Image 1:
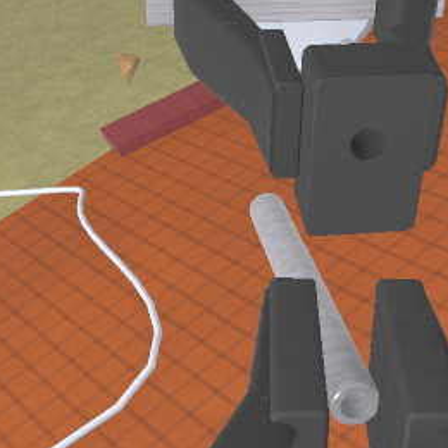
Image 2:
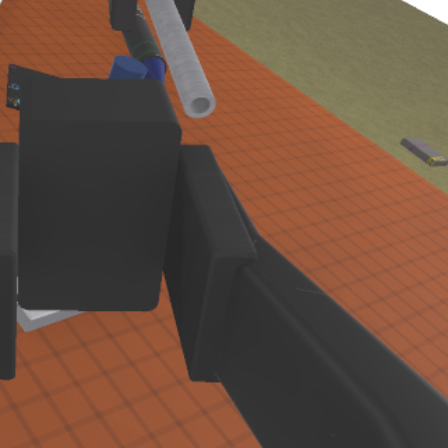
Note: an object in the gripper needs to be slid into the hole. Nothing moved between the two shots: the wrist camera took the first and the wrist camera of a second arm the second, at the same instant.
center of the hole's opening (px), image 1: (368, 144)
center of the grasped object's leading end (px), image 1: (267, 209)
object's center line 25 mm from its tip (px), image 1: (296, 272)
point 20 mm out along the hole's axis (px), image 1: (392, 196)
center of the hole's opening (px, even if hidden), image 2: (91, 155)
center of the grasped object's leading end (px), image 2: (200, 105)
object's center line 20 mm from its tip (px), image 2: (180, 55)
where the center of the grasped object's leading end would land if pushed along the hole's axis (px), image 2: (224, 157)
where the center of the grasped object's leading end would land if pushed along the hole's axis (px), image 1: (252, 150)
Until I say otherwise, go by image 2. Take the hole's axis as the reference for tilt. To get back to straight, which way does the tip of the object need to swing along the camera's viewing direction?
Toward the camera
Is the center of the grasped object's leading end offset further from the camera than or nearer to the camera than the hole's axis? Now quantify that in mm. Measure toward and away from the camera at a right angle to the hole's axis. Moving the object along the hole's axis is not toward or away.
8.7 mm further
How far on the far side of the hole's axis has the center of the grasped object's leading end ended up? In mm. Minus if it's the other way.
8.7
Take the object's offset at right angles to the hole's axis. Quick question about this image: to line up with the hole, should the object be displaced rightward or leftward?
It should be displaced leftward.
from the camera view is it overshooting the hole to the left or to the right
to the right
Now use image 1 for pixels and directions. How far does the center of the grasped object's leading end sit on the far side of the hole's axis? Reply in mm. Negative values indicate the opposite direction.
-8.4
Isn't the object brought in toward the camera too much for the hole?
Yes
